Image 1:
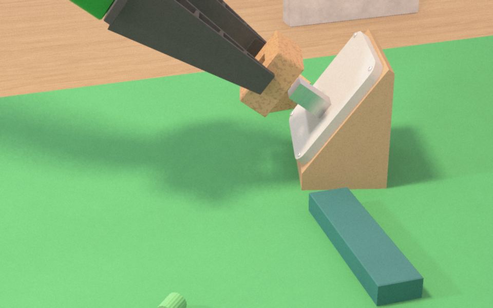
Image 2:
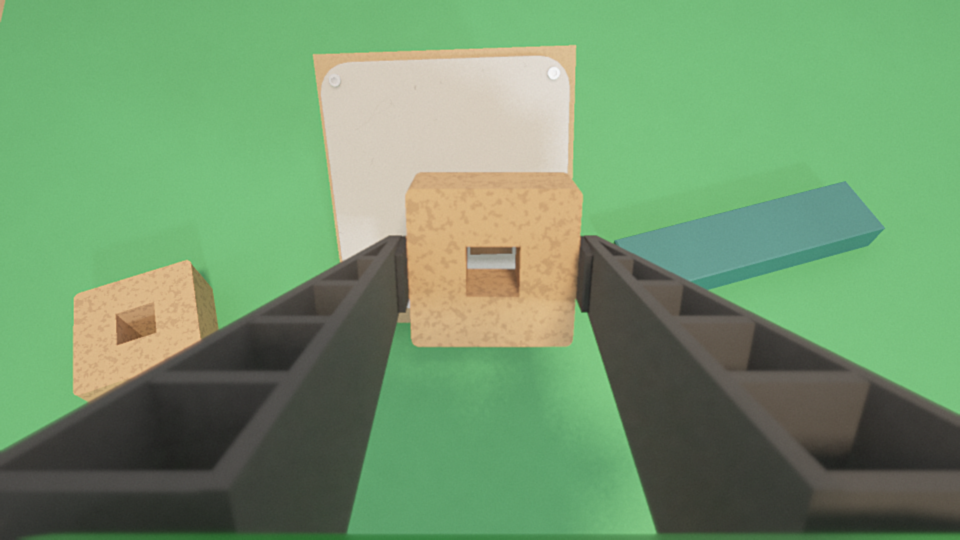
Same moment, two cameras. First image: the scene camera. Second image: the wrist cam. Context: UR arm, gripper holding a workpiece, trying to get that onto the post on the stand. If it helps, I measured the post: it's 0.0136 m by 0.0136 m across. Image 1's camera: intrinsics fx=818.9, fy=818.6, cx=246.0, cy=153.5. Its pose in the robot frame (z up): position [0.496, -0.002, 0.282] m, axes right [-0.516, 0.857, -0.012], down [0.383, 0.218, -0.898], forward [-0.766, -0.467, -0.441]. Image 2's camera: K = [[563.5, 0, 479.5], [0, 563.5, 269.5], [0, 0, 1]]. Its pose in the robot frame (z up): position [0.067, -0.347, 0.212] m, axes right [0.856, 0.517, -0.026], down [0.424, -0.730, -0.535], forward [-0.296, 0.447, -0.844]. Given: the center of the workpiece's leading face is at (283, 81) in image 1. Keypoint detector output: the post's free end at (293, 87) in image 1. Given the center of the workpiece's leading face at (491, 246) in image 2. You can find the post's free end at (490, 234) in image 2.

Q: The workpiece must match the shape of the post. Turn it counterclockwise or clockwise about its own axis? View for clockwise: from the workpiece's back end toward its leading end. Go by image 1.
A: Counterclockwise
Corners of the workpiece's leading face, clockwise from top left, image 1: (300, 45), (304, 69), (264, 118), (263, 92)
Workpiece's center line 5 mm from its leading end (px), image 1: (277, 77)
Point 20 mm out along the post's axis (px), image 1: (271, 71)
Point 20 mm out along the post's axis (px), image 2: (492, 255)
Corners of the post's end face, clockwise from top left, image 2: (468, 214), (511, 212), (512, 253), (470, 255)
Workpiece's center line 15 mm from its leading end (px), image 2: (492, 263)
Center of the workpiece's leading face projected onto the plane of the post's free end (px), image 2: (490, 237)
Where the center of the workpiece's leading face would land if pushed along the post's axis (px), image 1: (293, 88)
